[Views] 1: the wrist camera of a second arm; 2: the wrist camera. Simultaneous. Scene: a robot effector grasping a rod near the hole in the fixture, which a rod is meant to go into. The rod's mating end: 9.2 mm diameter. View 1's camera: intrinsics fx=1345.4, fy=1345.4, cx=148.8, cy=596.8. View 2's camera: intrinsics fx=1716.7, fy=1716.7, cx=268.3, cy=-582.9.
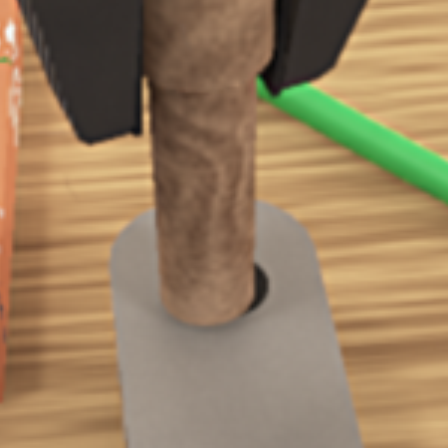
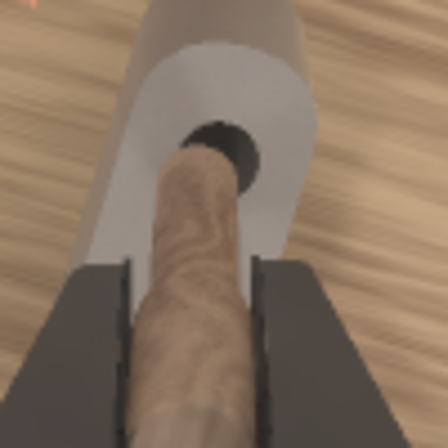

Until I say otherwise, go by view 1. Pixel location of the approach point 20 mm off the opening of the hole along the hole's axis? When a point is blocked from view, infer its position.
(222, 113)

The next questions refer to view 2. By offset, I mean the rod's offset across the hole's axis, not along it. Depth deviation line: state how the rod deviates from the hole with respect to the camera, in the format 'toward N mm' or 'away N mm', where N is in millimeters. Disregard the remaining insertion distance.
away 2 mm

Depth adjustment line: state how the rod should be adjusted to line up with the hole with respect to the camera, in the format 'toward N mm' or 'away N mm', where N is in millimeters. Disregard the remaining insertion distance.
toward 2 mm

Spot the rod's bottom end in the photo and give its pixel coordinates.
(196, 185)

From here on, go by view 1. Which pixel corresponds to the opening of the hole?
(222, 285)

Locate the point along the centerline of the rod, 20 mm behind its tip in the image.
(202, 119)

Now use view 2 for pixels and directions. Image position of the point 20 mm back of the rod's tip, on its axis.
(194, 288)

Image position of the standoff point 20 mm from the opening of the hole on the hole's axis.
(221, 260)

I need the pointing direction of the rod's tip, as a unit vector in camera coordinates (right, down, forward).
[-0.03, -0.08, 1.00]

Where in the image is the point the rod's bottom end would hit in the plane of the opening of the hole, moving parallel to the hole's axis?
(196, 177)

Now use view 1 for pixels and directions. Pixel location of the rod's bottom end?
(207, 291)

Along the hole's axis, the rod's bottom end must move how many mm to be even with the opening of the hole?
2 mm

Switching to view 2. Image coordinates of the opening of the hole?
(218, 161)

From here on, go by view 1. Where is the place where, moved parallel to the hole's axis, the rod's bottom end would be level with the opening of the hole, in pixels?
(207, 304)
